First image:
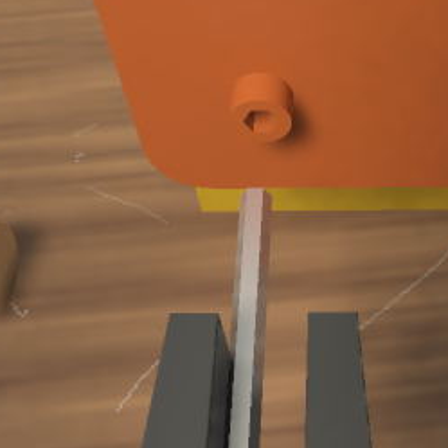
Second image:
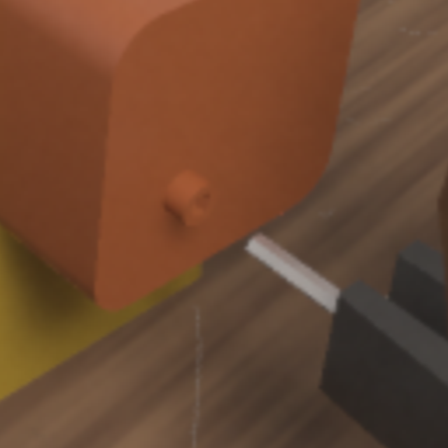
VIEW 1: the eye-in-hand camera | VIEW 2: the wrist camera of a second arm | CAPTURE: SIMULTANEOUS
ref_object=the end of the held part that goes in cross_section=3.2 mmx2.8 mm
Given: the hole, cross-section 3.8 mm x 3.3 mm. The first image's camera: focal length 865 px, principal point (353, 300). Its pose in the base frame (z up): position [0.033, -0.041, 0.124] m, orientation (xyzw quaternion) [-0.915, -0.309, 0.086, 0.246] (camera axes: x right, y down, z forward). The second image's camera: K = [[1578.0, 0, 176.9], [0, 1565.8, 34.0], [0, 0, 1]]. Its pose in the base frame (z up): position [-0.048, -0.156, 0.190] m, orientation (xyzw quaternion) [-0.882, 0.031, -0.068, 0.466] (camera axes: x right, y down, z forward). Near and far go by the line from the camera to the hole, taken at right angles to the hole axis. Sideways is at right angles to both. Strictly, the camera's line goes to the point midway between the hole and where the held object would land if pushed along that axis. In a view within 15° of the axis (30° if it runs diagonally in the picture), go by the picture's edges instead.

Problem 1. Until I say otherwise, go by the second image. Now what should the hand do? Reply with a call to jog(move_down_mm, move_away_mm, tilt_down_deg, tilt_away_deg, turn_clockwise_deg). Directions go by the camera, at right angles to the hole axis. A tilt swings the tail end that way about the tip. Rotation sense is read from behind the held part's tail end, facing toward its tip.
jog(0.1, 0.0, 0, 0, 0)

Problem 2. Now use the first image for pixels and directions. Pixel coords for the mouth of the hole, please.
(260, 121)

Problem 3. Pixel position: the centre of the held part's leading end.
(256, 195)

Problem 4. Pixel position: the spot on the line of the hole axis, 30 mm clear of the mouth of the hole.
(244, 379)

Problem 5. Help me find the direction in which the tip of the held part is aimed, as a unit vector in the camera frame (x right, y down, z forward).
[0.00, -0.87, 0.50]

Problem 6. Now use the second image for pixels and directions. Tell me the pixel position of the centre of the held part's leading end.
(254, 243)

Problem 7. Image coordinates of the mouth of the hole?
(201, 205)

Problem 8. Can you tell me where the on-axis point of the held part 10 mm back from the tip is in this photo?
(311, 284)

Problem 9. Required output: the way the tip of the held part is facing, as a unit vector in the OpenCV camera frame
[-0.70, -0.46, 0.55]

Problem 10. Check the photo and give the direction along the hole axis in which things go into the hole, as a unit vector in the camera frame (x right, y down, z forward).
[-0.70, -0.45, 0.56]

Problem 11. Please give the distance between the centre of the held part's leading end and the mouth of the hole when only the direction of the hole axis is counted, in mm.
9.7

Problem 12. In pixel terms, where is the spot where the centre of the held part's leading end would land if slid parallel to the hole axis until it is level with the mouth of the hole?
(201, 205)

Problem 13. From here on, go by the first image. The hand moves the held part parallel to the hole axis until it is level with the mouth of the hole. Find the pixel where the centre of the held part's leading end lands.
(261, 121)
